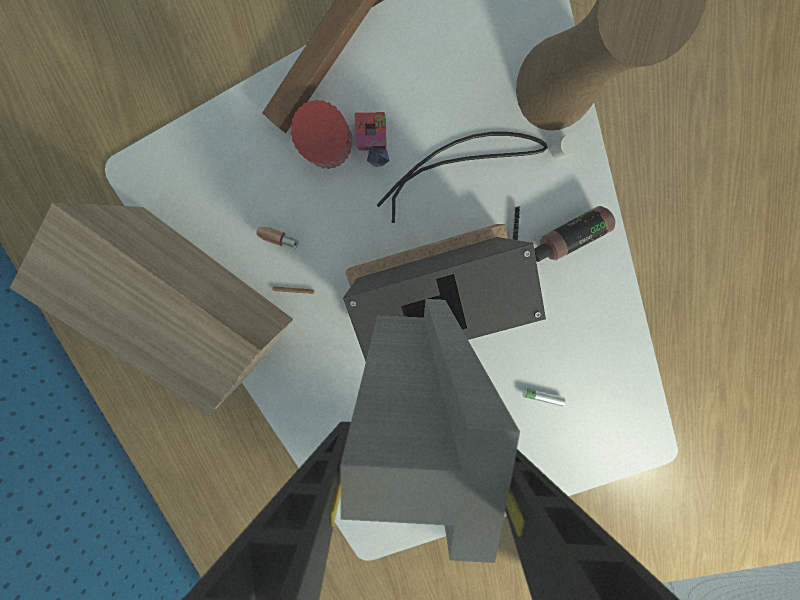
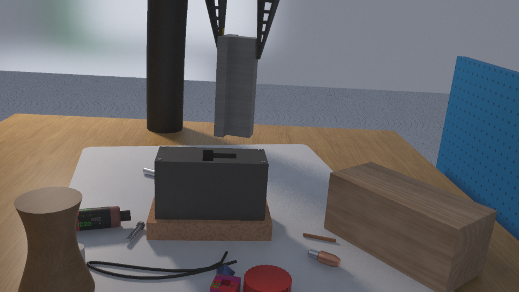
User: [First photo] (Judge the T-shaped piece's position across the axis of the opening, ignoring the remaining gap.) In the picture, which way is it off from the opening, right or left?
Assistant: left
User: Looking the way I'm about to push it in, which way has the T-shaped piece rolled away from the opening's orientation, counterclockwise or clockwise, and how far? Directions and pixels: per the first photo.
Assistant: Clockwise, 19°.
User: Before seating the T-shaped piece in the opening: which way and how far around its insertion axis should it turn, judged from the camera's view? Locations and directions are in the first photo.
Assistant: counterclockwise 19°
